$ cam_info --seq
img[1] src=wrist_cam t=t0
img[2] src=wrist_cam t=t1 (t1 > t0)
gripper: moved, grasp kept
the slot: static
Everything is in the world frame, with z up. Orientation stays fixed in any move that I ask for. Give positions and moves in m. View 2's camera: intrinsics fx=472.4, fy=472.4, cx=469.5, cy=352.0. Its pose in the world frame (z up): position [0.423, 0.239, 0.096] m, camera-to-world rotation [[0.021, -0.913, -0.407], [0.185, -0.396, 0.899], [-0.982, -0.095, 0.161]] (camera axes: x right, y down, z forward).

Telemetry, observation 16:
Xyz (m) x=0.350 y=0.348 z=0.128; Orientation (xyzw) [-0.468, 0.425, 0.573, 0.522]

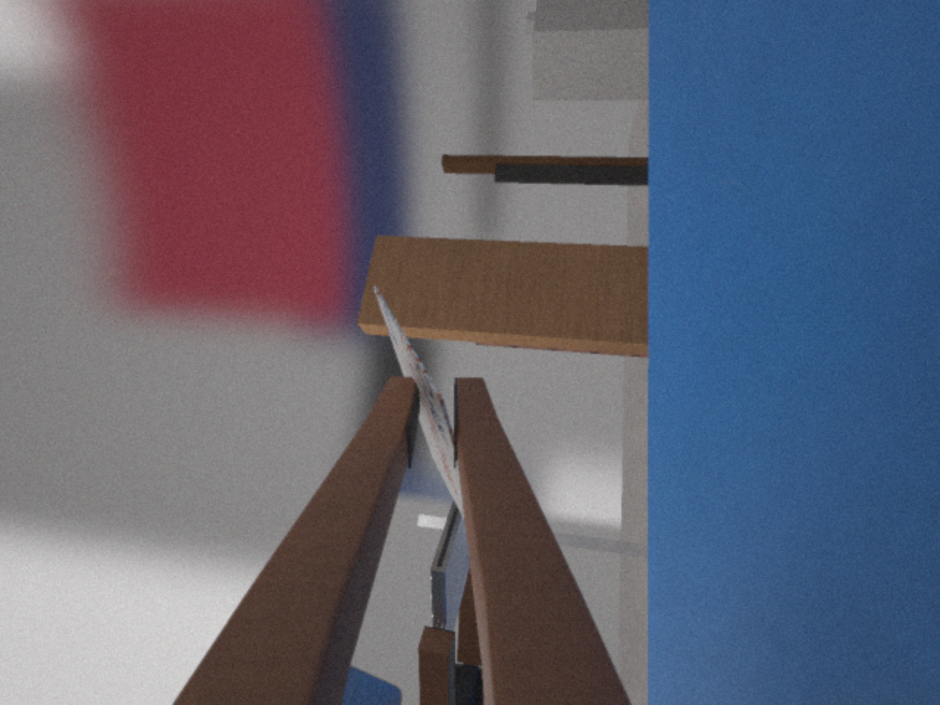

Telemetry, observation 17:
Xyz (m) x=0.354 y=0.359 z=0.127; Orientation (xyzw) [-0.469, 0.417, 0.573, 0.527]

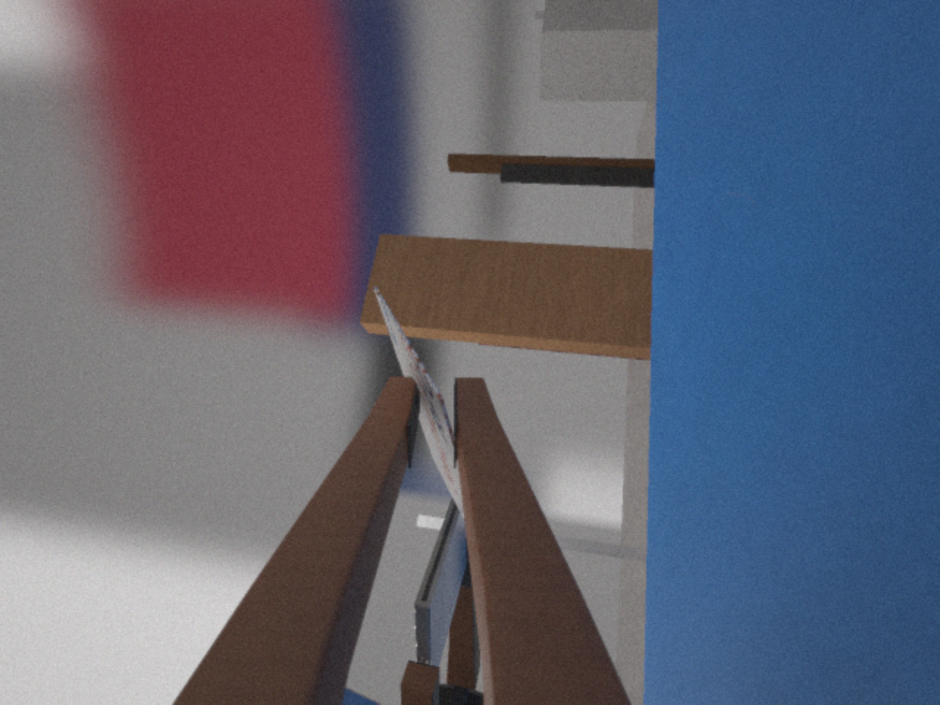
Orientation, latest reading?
[-0.469, 0.417, 0.573, 0.527]
